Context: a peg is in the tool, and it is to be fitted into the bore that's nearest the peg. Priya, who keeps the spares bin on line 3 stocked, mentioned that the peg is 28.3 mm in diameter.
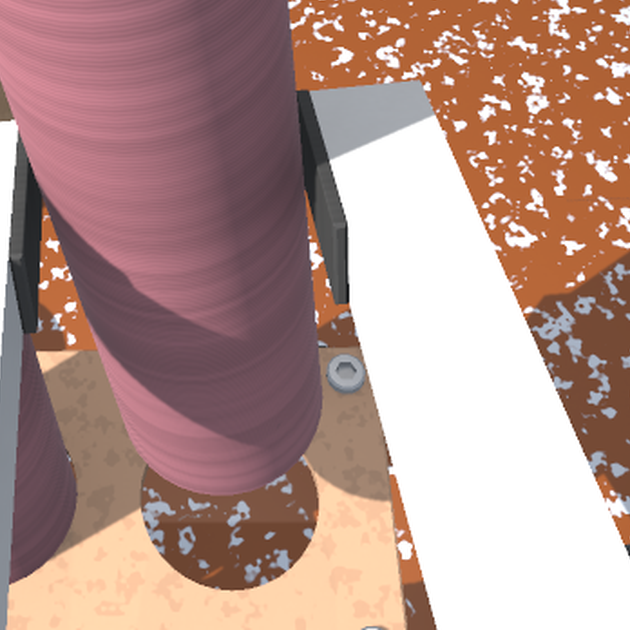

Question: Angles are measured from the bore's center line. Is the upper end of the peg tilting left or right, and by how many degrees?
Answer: Left, 4 degrees

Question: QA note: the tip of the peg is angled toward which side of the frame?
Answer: Right
